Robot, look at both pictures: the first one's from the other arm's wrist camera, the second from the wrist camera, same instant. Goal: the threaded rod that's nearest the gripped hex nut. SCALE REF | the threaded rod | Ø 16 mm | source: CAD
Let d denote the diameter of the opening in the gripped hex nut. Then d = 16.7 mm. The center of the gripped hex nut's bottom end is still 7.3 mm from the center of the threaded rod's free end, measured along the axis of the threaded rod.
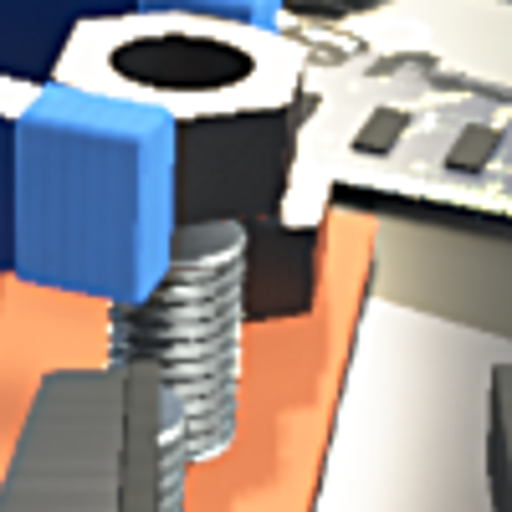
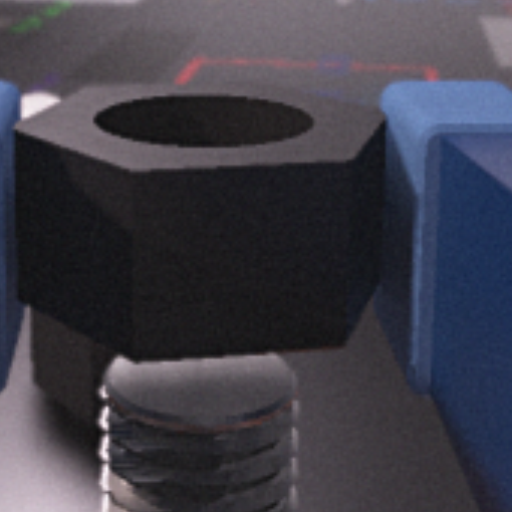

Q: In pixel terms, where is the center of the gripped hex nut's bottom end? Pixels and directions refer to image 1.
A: [177, 173]

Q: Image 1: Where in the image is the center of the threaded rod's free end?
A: [178, 231]

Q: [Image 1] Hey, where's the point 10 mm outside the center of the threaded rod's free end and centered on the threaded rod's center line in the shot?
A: [181, 152]

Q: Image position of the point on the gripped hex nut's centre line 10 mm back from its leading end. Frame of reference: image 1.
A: [181, 92]

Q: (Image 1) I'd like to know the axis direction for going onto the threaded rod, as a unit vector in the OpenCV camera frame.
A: [-0.06, 0.84, 0.54]

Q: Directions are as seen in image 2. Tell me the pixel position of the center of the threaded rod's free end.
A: [200, 373]

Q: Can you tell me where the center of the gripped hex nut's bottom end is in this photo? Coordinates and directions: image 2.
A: [202, 288]

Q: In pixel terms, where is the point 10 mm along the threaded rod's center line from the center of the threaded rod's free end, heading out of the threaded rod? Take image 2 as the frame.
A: [201, 254]

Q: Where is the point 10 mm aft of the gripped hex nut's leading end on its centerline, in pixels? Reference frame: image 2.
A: [203, 164]

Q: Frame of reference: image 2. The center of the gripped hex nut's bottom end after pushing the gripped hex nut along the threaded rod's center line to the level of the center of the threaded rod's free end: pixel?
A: [201, 375]

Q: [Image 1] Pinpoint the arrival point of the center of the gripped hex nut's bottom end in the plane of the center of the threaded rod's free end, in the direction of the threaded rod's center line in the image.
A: [175, 231]

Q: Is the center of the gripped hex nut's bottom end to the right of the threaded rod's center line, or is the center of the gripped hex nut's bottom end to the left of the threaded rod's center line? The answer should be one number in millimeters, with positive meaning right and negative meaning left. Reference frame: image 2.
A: +0.1
